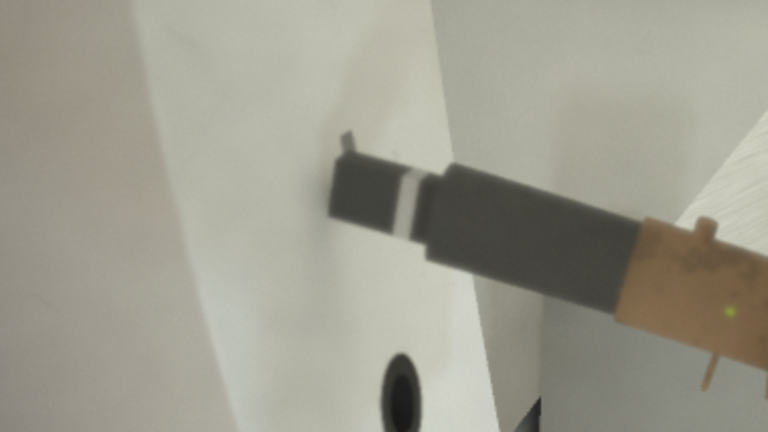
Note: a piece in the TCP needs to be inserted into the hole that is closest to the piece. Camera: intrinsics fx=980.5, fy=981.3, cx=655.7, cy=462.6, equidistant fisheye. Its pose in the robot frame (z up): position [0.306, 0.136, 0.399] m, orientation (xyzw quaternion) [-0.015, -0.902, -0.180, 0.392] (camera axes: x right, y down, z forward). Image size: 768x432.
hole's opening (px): [351, 162]
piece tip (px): [337, 183]
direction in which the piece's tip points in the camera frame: [-0.95, -0.31, -0.03]
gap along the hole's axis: 1.7 mm
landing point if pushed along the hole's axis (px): [321, 184]
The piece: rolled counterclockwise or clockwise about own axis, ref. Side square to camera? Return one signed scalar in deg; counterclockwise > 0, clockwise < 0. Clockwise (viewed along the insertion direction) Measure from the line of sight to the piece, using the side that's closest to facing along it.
+24
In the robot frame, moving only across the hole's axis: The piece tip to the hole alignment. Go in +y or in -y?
-y
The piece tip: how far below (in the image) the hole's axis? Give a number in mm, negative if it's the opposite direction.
+1.8
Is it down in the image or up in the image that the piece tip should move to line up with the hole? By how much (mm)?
1.8 mm up
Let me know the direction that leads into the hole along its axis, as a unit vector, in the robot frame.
[0.58, 0.17, -0.80]
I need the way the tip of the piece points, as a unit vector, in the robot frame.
[0.63, -0.19, -0.75]
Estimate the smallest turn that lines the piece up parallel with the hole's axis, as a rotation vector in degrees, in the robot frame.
[16, 4, 13]
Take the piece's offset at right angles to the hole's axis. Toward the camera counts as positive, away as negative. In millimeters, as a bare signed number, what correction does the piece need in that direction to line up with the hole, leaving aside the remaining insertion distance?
-7.1
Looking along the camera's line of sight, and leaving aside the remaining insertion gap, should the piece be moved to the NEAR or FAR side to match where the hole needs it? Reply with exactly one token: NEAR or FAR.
FAR
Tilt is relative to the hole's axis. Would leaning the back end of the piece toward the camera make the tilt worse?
No
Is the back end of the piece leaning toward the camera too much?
No
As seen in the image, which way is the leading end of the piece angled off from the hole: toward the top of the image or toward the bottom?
top
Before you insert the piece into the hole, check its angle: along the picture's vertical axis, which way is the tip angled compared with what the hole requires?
Up
